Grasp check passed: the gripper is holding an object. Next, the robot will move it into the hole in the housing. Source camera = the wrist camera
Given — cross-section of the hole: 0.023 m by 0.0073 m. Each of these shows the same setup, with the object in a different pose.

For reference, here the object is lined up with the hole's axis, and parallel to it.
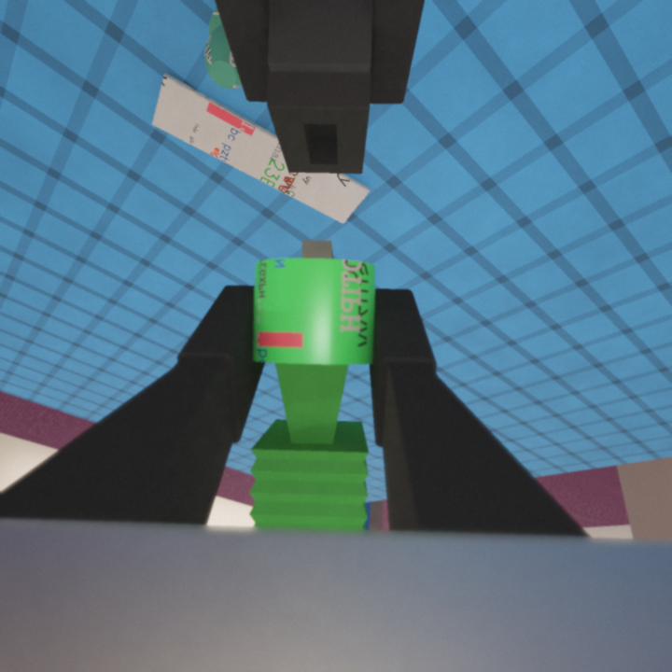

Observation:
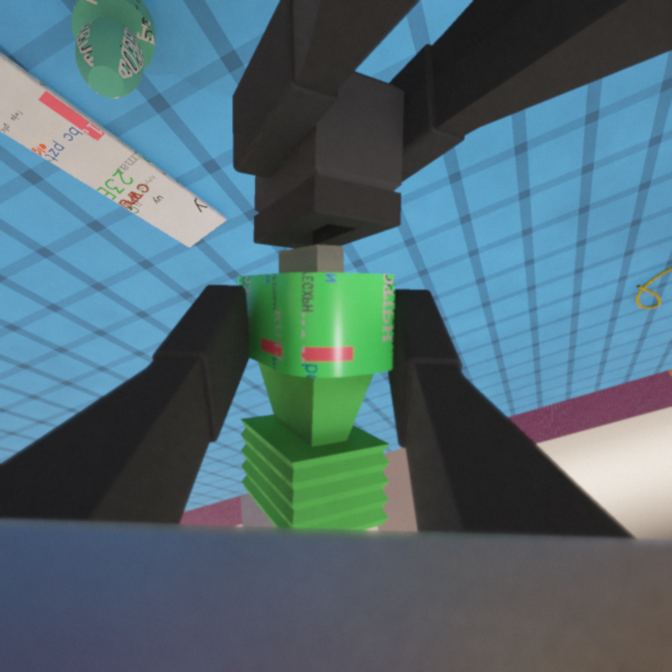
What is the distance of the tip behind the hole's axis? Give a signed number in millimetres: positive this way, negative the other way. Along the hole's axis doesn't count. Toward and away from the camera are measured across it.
-1
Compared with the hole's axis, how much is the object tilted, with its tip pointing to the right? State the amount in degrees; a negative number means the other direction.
-1.4
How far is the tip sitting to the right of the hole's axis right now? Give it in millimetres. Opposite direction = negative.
-3
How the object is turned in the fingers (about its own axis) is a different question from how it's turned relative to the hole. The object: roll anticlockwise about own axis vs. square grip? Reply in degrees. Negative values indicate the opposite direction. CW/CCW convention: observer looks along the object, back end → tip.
-29.8
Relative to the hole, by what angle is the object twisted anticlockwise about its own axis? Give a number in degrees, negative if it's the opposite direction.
0.1
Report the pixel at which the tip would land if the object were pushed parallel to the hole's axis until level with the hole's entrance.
(309, 234)

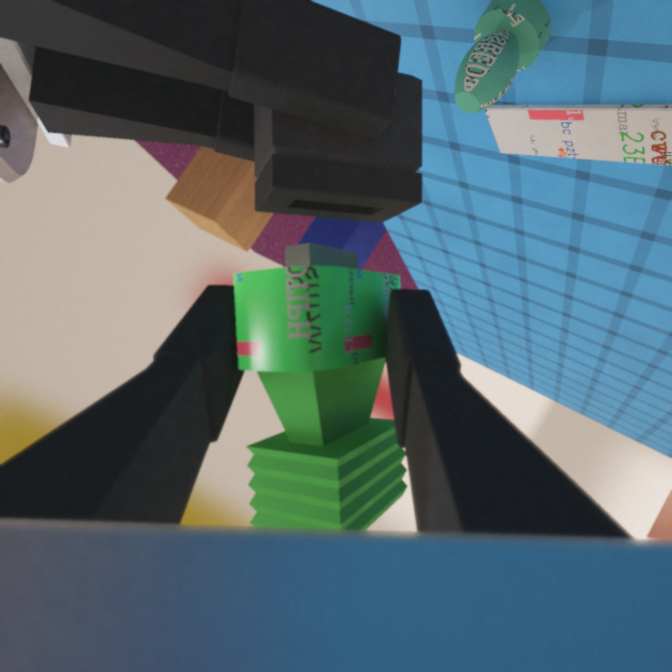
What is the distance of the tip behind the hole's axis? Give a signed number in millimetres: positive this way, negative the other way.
-4
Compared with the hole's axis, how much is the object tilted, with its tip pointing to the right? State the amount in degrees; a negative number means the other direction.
-2.3
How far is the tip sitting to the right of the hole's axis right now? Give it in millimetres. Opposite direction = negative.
-3
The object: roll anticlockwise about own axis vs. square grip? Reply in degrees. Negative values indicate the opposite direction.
29.9
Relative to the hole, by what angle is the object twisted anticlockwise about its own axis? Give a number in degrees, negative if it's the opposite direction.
-38.7
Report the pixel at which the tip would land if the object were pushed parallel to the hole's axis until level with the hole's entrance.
(323, 203)

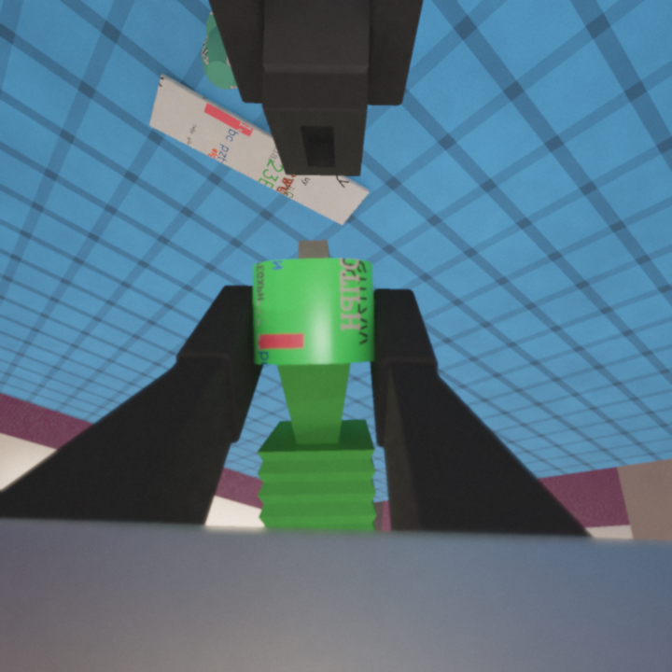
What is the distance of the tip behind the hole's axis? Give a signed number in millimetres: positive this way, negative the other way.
2
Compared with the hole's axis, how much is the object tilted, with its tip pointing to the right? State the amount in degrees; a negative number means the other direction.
-2.7
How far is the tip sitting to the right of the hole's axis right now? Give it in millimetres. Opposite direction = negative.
0
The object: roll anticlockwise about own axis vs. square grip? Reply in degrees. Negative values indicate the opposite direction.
-0.3
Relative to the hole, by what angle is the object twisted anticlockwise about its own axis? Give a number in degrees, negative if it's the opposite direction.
-0.3
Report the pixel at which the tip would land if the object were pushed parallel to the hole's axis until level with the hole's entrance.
(318, 152)

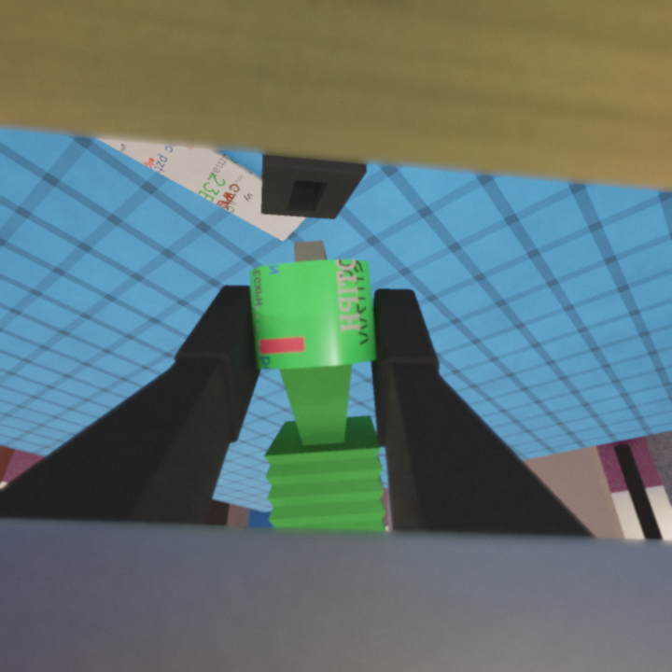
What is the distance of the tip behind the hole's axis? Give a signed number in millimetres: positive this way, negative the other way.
1
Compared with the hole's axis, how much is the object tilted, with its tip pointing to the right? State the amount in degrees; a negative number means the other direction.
-5.7
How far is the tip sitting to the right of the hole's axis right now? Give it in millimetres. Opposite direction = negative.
2
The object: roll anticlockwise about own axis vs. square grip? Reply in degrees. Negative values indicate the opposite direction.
-0.1
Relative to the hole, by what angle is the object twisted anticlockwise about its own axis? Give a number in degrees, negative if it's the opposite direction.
10.9
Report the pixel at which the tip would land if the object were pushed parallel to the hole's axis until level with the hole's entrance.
(313, 198)

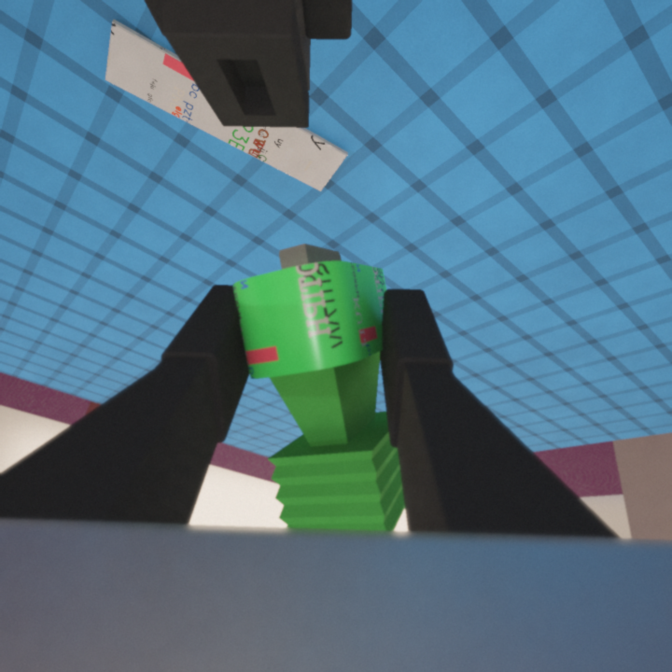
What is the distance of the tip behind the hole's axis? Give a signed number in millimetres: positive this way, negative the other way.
15
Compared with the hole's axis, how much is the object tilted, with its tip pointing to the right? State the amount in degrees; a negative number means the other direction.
-11.7
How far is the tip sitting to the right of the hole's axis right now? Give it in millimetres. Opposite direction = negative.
14
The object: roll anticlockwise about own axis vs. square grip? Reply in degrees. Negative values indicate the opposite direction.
20.0
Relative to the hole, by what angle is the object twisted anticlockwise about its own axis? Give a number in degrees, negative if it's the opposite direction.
19.8
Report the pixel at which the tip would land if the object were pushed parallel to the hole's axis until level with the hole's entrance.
(314, 125)

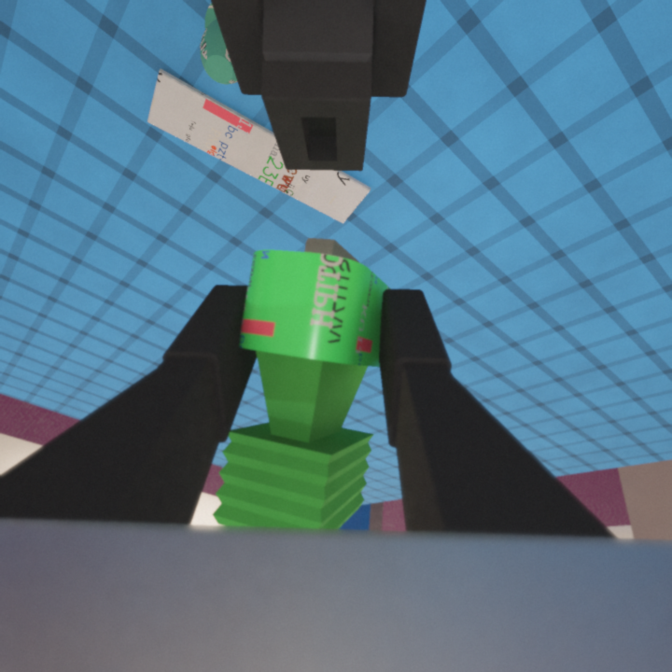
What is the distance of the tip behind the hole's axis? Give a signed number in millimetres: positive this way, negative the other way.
6
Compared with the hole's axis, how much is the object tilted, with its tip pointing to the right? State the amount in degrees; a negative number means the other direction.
7.2
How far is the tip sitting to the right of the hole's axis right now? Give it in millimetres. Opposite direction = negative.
4
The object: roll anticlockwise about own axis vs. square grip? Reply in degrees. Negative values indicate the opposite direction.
17.7
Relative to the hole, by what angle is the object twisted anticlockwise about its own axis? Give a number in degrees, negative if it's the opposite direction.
17.8
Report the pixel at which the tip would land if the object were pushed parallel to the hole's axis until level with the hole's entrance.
(338, 152)

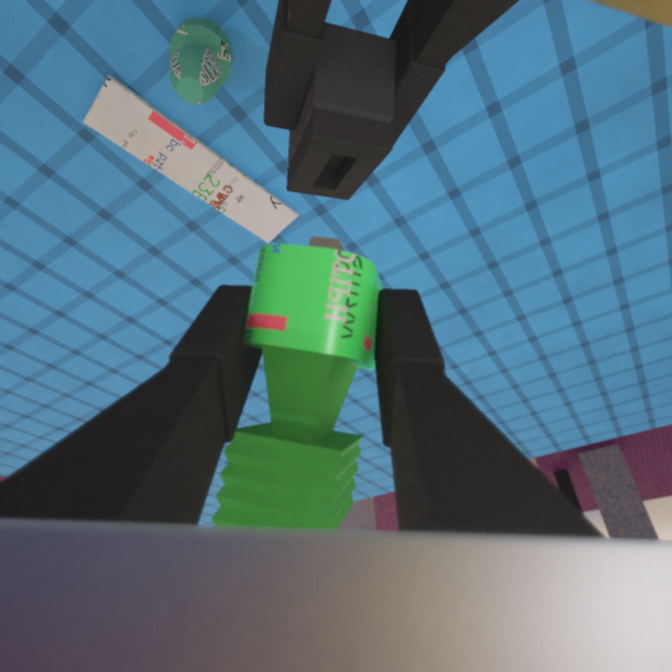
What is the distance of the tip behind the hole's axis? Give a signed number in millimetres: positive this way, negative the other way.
-17
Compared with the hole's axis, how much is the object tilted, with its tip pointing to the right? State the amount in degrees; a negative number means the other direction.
6.6
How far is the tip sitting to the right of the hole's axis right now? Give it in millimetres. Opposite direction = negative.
1
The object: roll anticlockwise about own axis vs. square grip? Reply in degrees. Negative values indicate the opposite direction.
9.6
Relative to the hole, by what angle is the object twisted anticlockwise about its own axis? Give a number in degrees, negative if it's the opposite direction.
26.7
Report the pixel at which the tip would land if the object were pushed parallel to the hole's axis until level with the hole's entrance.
(338, 144)
